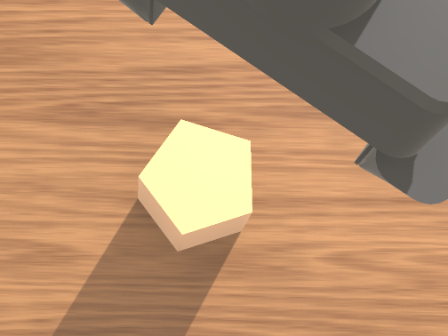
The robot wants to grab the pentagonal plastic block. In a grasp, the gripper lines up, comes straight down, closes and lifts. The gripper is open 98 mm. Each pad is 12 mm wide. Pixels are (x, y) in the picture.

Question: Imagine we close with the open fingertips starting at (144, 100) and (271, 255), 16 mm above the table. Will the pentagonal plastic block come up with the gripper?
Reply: Yes.
